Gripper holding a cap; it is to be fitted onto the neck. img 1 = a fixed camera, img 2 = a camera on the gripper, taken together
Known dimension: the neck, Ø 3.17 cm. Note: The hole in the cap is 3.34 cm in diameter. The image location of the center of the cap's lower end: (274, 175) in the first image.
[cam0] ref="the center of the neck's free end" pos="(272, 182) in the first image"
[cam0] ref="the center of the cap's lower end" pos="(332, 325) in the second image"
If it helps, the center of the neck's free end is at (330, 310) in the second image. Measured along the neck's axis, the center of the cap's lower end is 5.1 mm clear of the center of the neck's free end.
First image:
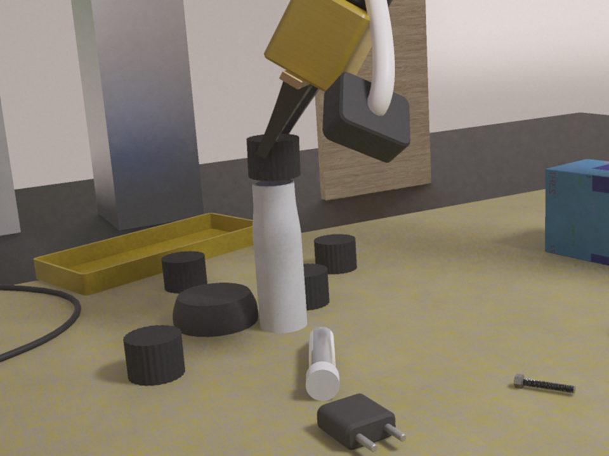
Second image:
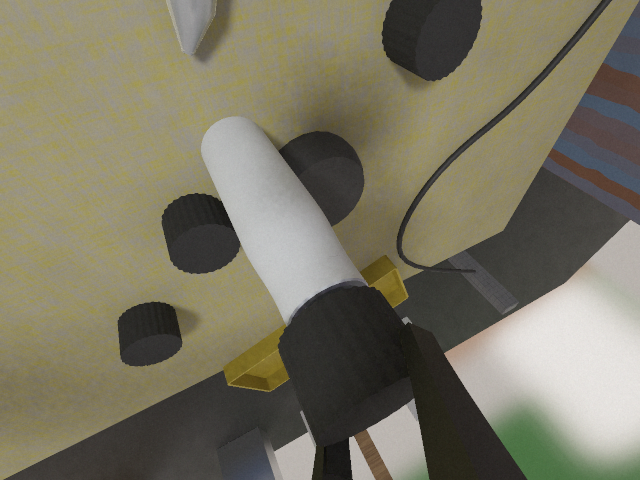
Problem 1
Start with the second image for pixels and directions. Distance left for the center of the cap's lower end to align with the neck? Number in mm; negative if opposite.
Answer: -2

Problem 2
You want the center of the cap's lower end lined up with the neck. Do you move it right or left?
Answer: Right

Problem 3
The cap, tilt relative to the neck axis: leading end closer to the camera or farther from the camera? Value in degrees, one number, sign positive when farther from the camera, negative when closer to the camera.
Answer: 2

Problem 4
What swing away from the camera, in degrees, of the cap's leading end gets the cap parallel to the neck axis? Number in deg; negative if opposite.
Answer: -2
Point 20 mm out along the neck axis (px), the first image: (270, 156)
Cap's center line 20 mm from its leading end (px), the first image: (273, 149)
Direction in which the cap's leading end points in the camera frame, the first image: [0.04, 0.96, 0.27]
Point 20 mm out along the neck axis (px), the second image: (360, 361)
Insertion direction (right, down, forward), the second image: [-0.44, -0.68, 0.58]
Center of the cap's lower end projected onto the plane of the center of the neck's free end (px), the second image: (325, 313)
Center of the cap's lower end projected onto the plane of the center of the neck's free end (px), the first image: (274, 182)
